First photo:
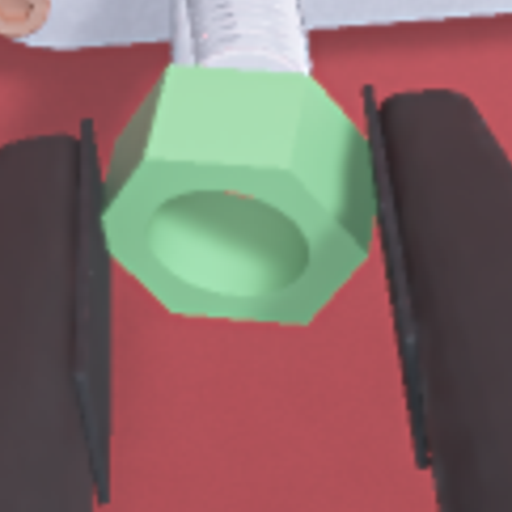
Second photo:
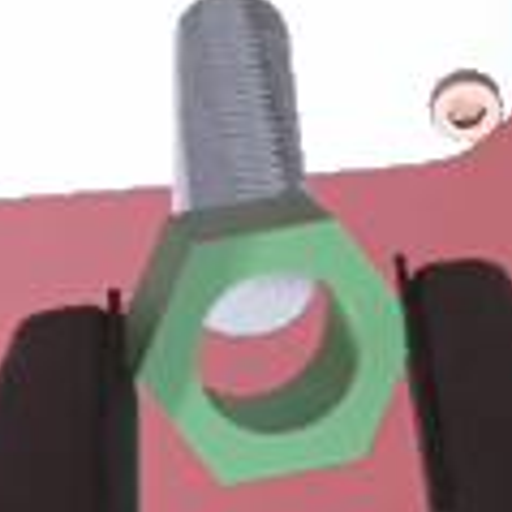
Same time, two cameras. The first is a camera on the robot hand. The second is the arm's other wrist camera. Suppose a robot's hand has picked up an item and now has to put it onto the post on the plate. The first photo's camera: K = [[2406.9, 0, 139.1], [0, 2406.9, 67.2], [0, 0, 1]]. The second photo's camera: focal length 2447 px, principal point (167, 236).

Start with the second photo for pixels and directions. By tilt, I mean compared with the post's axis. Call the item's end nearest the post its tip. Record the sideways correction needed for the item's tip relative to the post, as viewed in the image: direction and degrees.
Right, 13°
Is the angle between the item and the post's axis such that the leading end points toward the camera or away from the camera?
Away
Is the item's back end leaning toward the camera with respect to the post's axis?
Yes
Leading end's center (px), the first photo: (249, 146)
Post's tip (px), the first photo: (245, 110)
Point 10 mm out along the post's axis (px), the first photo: (251, 188)
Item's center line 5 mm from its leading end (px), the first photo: (236, 203)
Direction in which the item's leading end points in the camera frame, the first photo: [0.20, -0.72, 0.66]
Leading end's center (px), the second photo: (247, 317)
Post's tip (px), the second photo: (246, 278)
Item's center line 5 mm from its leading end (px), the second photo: (265, 337)
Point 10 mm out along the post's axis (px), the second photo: (251, 360)
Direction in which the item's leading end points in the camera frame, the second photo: [-0.21, -0.23, 0.95]
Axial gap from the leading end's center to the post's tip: 5 mm
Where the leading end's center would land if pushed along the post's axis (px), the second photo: (244, 278)
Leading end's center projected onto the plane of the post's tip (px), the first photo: (246, 109)
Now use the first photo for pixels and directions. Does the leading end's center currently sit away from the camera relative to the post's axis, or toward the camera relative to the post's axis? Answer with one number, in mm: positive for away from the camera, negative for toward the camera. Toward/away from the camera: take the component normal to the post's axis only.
0
